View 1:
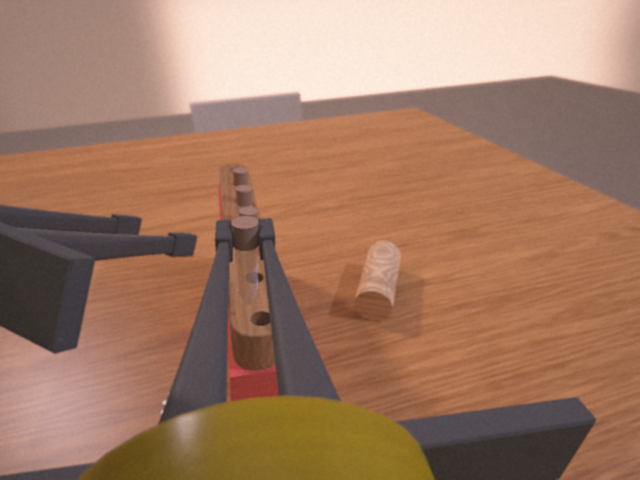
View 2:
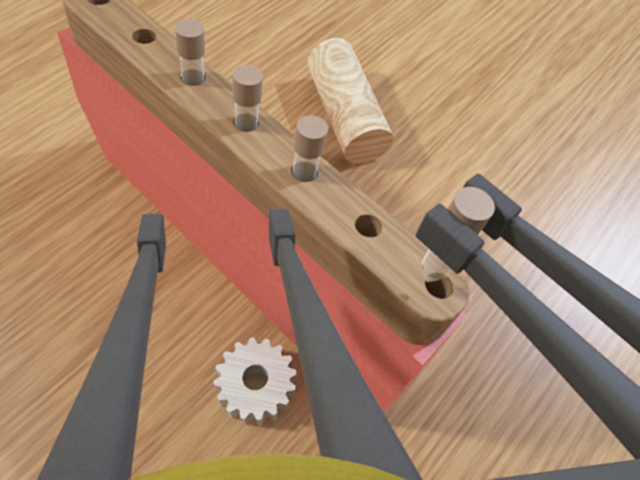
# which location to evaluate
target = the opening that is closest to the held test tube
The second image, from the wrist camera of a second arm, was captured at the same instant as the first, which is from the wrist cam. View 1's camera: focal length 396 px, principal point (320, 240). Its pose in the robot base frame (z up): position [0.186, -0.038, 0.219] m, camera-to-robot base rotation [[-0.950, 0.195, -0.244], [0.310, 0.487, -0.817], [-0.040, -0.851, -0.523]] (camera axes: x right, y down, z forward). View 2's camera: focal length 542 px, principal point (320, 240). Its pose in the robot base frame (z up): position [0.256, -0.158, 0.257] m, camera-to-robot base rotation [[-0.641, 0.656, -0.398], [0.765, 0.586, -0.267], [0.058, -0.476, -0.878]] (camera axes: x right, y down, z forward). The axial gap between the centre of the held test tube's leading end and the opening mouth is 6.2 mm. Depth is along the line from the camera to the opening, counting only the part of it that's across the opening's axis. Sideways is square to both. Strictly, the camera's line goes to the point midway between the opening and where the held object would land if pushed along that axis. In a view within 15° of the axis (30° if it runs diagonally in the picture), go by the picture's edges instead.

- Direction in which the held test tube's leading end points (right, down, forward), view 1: [-0.05, 0.86, 0.50]
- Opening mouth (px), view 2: (439, 285)
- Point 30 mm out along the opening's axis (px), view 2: (475, 232)

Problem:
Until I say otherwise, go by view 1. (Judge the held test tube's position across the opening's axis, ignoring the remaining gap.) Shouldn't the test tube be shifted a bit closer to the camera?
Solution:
Yes

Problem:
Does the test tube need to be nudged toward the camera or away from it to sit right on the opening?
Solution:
Toward it
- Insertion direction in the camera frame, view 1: [-0.07, 0.86, 0.50]
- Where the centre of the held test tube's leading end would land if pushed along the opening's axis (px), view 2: (421, 288)
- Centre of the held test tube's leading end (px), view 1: (248, 303)
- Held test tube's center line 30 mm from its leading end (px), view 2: (462, 222)
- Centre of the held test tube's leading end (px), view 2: (428, 278)
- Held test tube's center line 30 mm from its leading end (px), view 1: (245, 241)
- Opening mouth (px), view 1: (261, 318)
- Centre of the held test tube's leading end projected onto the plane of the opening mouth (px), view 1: (248, 314)

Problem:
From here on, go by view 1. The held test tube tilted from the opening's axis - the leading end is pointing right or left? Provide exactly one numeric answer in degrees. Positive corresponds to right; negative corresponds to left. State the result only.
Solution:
+1
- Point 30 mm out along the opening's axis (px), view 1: (261, 258)
